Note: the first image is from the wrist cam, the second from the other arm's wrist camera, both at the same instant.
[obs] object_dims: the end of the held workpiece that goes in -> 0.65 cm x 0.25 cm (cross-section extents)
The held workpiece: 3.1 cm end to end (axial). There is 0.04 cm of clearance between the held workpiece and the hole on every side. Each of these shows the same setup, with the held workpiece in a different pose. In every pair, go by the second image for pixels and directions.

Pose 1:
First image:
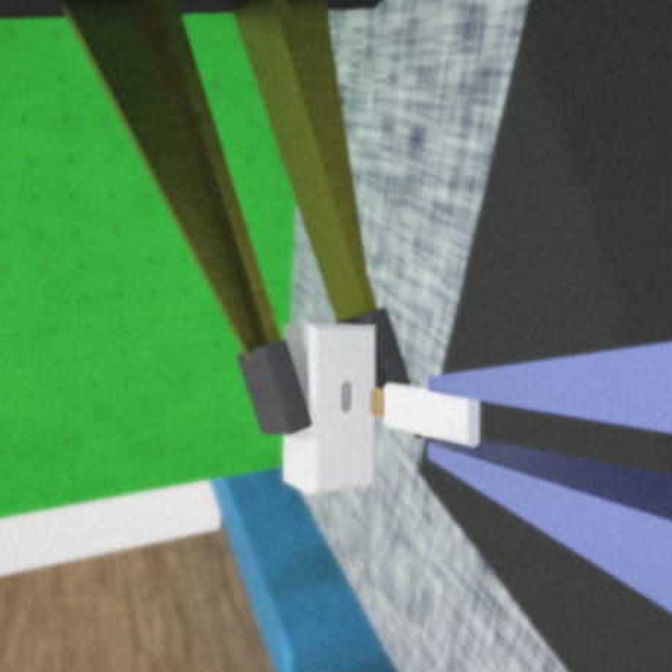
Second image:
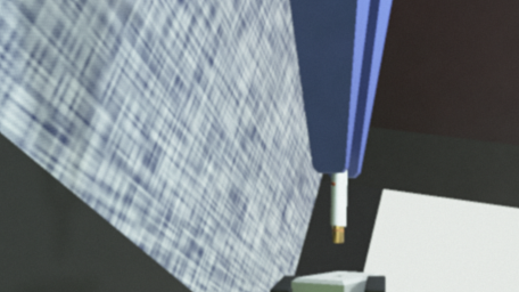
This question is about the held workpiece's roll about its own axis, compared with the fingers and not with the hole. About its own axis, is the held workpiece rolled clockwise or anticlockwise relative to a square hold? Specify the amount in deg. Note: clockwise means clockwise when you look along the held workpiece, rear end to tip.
0°
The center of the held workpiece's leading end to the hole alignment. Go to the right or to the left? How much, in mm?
0.0 mm

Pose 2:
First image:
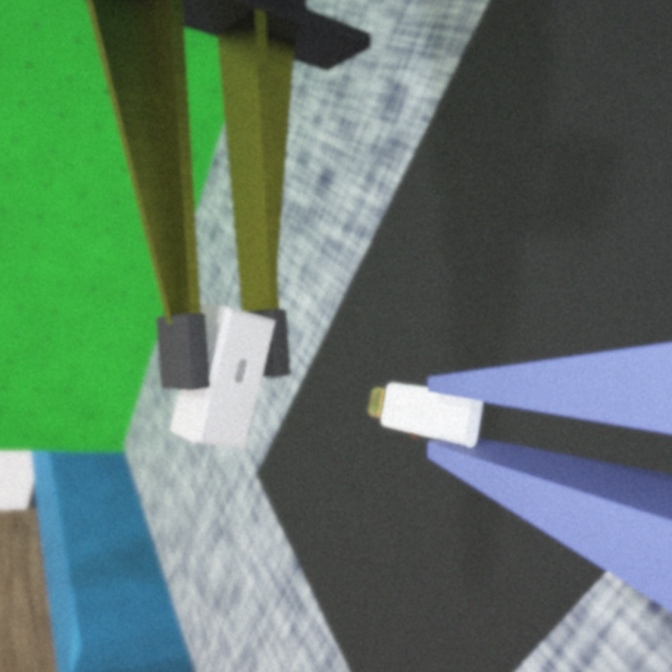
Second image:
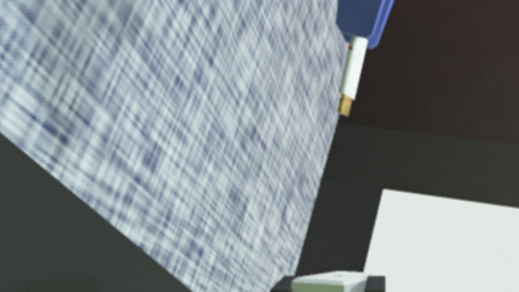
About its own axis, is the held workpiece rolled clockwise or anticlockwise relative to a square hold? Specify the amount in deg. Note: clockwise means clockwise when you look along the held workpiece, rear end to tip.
clockwise, 12°
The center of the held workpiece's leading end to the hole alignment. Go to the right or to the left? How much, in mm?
left, 0.5 mm

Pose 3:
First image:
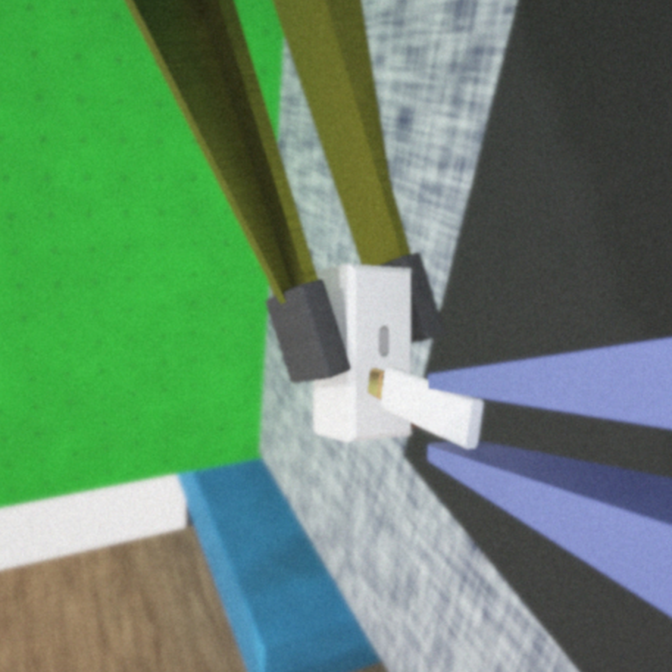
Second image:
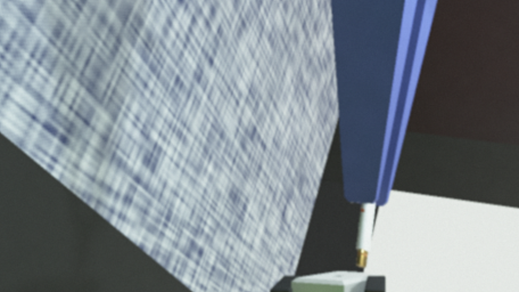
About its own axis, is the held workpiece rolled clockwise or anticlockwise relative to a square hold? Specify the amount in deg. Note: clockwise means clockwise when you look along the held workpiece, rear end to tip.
clockwise, 1°
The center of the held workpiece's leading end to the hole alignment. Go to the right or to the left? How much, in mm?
left, 8.7 mm

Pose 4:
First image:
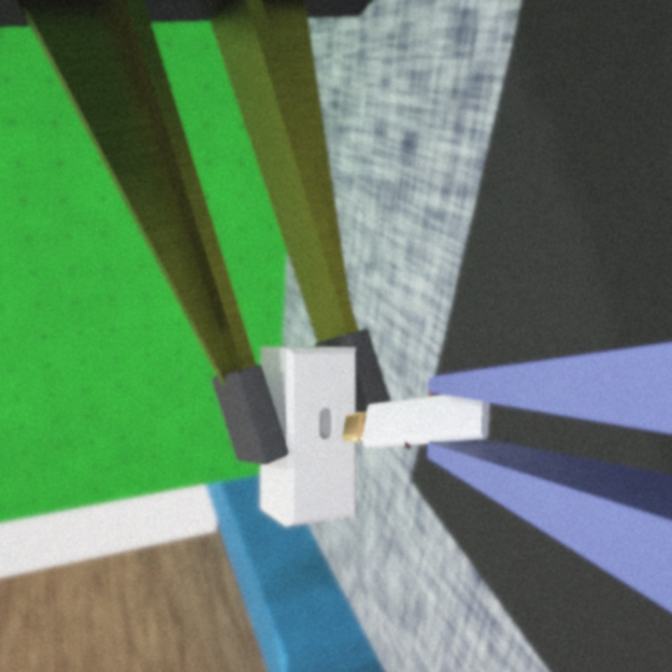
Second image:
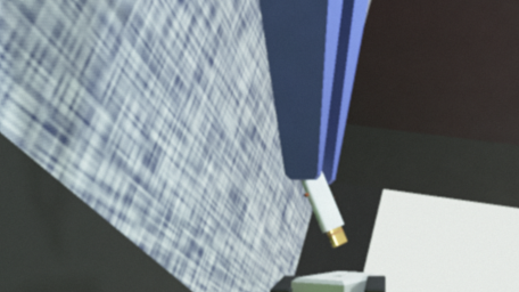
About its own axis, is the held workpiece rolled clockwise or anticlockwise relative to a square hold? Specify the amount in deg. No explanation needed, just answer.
clockwise, 30°
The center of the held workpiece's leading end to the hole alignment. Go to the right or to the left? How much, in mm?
left, 0.8 mm
